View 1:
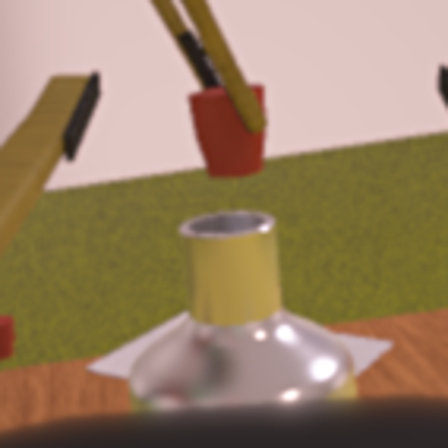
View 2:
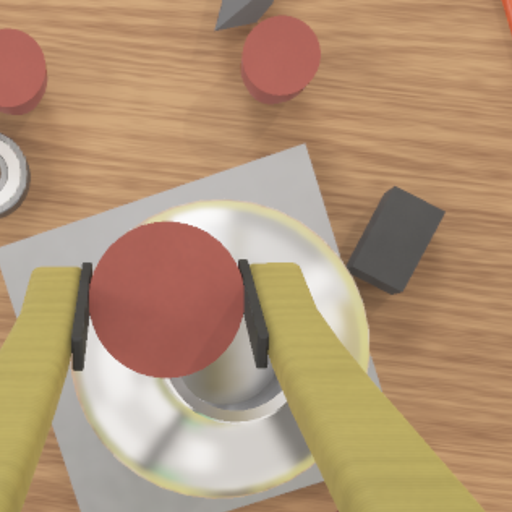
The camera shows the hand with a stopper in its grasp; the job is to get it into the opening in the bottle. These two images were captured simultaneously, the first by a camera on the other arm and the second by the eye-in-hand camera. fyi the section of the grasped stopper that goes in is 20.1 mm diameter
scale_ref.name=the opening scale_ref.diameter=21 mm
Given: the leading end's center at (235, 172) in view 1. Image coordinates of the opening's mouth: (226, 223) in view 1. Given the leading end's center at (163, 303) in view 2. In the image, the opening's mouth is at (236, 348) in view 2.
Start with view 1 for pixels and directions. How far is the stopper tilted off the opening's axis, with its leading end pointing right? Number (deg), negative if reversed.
2
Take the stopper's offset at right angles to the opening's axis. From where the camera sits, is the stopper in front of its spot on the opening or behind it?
behind
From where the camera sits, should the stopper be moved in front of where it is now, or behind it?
in front
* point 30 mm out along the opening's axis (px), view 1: (216, 111)
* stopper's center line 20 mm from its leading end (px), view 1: (226, 101)
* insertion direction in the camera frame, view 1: [0.10, 0.97, 0.24]
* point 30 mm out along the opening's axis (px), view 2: (255, 347)
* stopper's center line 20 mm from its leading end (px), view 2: (165, 300)
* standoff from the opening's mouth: 10.8 mm
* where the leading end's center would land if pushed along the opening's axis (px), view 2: (162, 306)
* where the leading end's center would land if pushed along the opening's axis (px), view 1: (239, 210)
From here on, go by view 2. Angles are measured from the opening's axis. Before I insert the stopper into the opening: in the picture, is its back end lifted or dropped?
Dropped
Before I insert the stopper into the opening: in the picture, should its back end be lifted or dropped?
Lifted
